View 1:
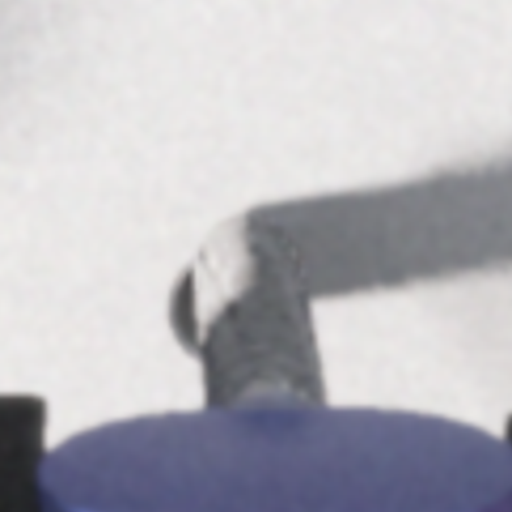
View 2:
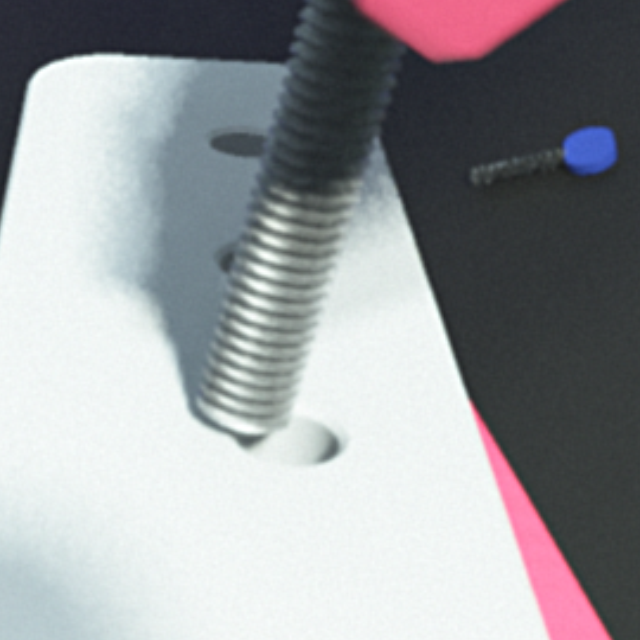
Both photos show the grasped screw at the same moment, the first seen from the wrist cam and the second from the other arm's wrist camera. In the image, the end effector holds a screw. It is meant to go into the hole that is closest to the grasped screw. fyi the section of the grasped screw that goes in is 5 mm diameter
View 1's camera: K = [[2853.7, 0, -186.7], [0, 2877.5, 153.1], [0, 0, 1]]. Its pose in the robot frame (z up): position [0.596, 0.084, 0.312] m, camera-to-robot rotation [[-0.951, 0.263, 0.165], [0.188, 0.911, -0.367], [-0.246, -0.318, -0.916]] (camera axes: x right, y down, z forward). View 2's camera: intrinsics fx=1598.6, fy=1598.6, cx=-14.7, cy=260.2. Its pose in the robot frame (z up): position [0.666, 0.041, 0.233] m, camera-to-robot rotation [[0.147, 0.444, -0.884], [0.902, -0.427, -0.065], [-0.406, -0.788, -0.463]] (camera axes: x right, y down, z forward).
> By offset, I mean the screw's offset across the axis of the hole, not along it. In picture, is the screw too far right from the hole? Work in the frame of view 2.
No
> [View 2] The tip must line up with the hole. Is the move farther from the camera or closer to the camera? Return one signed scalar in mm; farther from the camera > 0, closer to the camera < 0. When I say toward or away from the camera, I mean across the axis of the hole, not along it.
-1
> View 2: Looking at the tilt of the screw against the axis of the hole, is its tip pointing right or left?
Left
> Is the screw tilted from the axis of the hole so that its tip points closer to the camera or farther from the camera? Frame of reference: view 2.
Closer
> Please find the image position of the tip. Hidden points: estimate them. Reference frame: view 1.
(248, 263)
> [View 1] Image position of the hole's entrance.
(232, 309)
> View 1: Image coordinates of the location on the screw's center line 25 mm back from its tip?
(273, 458)
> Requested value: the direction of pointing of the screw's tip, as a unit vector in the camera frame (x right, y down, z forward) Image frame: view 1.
[0.11, -0.26, 0.96]
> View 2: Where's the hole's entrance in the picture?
(287, 432)
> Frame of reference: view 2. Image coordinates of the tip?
(242, 409)
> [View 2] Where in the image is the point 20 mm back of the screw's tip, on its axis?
(352, 30)
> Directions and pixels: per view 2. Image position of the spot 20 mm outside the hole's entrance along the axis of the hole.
(334, 48)
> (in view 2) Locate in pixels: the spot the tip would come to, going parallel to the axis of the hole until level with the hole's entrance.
(241, 421)
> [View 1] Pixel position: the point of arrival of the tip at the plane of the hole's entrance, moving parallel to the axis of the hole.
(248, 260)
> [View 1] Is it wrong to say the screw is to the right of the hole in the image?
No
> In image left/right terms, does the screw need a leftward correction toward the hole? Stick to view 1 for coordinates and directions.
Yes
